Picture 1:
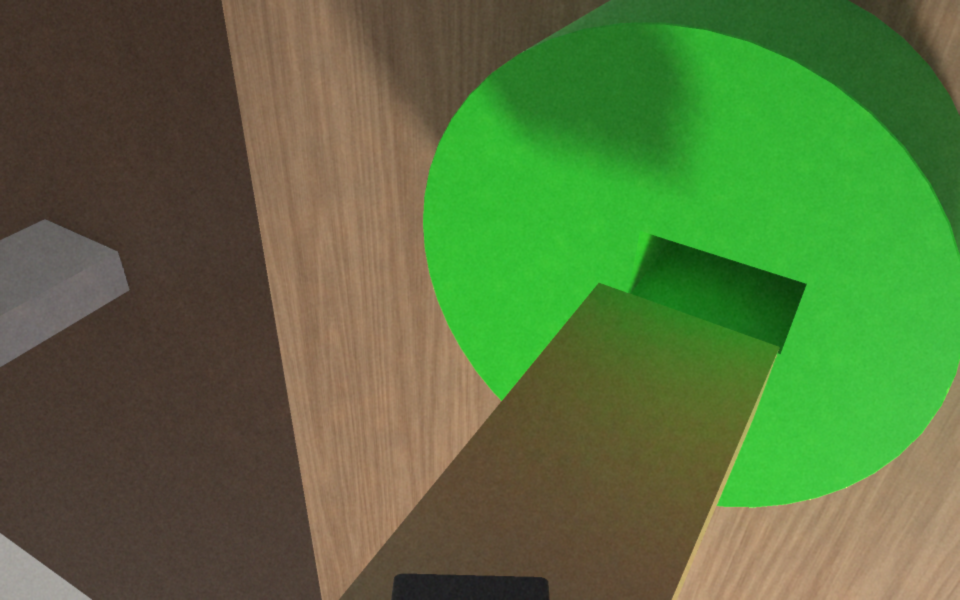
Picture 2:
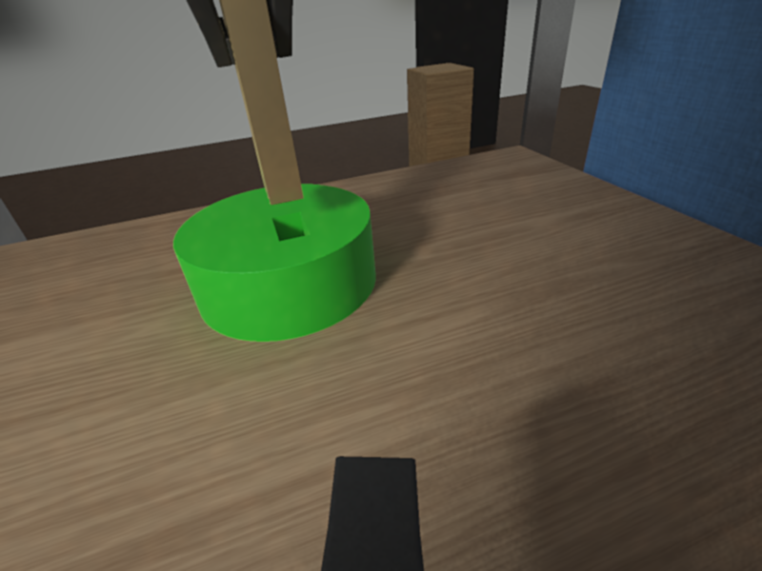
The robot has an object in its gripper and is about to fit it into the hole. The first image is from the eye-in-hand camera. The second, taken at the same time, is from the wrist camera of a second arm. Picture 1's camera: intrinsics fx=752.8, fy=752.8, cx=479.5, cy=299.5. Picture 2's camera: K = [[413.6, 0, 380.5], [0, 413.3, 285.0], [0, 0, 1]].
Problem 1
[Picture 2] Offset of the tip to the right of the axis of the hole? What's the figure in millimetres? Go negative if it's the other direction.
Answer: 0
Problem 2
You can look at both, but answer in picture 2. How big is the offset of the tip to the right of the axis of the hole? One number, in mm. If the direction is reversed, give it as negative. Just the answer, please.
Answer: 0
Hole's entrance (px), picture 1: (709, 292)
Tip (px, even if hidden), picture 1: (676, 348)
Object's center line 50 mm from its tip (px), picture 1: (587, 496)
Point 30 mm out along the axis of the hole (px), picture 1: (671, 357)
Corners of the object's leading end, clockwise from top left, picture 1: (603, 284), (775, 346), (750, 412), (592, 349)
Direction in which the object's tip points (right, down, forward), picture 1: [0.51, -0.51, 0.69]
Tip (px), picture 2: (283, 192)
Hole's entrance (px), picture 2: (290, 225)
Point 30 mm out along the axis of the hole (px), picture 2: (281, 187)
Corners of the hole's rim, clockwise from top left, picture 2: (271, 217), (300, 212), (310, 234), (279, 241)
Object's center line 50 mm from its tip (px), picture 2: (266, 117)
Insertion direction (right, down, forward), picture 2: [0.07, 0.82, 0.57]
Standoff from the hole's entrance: 26 mm
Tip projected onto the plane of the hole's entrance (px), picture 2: (290, 225)
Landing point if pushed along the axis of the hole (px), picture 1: (709, 291)
